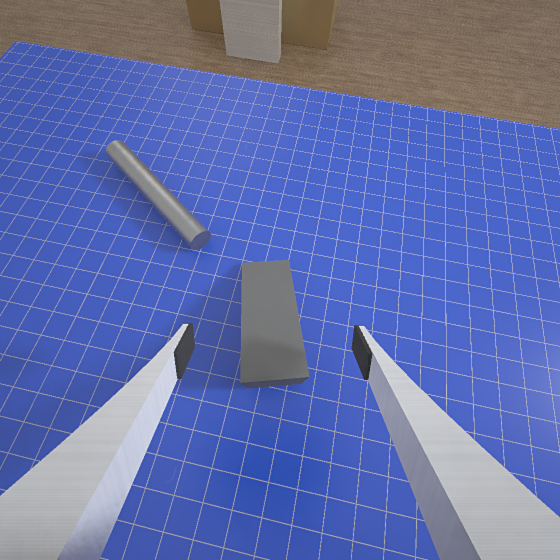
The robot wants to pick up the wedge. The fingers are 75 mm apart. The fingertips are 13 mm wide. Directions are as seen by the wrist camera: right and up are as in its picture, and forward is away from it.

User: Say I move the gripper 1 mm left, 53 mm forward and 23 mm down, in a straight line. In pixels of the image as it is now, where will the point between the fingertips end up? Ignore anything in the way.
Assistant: (273, 356)

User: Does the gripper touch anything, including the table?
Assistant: Yes.

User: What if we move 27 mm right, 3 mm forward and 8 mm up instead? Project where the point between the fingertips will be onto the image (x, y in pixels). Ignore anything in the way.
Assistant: (330, 318)
